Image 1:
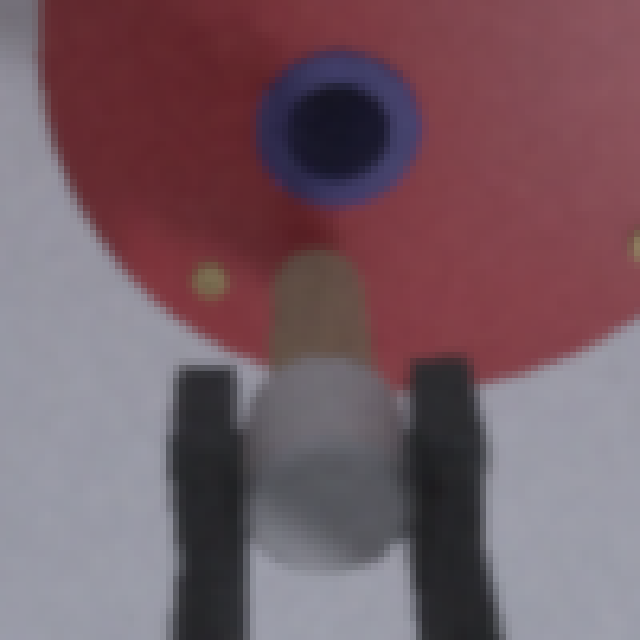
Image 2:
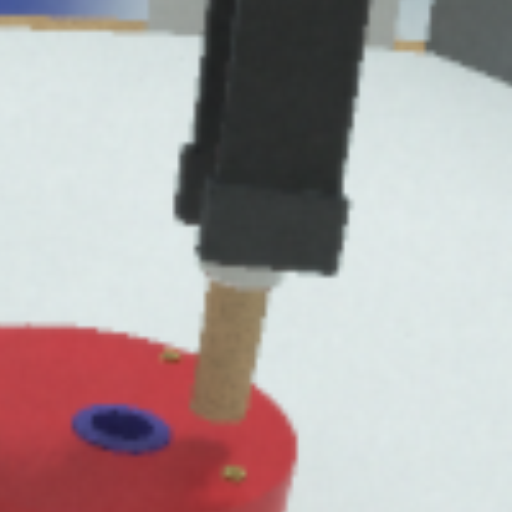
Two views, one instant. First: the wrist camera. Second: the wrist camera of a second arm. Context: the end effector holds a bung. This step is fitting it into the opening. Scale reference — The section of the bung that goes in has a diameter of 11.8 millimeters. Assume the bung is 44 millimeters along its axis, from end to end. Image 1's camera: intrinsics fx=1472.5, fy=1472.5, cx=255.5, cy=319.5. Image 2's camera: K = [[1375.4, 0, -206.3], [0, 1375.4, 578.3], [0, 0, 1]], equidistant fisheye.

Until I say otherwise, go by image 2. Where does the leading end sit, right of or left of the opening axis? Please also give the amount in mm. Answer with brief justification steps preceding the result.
Leading end at (217, 410), opening at (122, 424)
Gap along the axis ≈ 6.0 mm
Pushed straight in, it lands at (212, 438)
Its miss has a component of 91.6 px right
Scale that way ≈ 5.04 px/mm
Offset = 91.6 / 5.04 = 18.2 mm
Answer: Right, 18.2 mm
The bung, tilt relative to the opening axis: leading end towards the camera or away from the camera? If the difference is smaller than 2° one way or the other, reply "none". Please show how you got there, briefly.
If it were straight, the bung would be seen about 66° from end-on
It's seen about 66° from end-on
Its rear end leans 66 - 66 = 0°
Answer: none
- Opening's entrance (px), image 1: (338, 133)
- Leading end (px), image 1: (317, 291)
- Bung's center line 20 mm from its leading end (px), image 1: (321, 379)
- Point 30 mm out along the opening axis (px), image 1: (348, 248)
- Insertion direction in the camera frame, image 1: [0.01, -0.50, 0.87]
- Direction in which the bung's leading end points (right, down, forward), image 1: [0.01, -0.50, 0.87]
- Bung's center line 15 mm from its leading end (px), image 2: (230, 340)
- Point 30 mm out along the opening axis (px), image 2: (142, 282)
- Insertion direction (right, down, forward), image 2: [-0.02, 0.84, 0.54]
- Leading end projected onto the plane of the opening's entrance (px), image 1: (316, 268)
